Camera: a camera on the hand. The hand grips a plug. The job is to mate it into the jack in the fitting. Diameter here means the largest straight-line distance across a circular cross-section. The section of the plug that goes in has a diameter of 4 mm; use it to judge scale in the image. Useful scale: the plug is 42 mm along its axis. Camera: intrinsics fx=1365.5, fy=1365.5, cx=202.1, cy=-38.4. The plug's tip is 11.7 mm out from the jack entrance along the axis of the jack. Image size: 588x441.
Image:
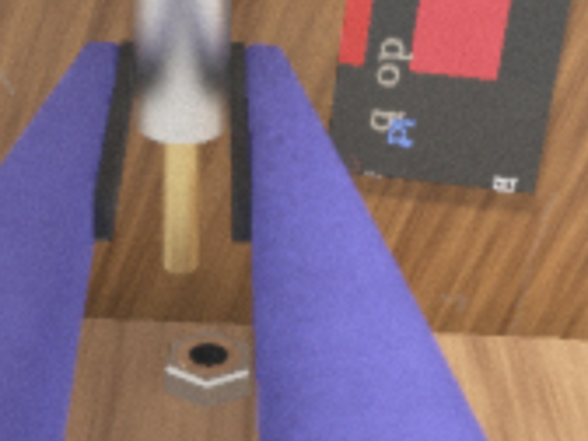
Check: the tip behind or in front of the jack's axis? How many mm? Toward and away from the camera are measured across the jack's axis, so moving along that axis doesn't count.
In front, 1.1 mm
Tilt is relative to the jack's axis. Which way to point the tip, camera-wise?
Toward the camera.
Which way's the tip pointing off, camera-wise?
Away from the camera.
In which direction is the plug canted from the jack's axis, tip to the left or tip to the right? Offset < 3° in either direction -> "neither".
neither
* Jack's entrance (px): [208, 355]
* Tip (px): [181, 267]
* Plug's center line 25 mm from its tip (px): [182, 59]
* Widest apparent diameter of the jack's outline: 40 px
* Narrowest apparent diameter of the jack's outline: 23 px
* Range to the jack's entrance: 15.8 cm
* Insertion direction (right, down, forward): [-0.01, 0.95, 0.31]
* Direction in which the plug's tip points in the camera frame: [-0.01, 0.92, 0.38]
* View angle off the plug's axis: 54.9°
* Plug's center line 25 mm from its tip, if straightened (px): [183, 51]
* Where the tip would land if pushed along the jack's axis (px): [180, 360]
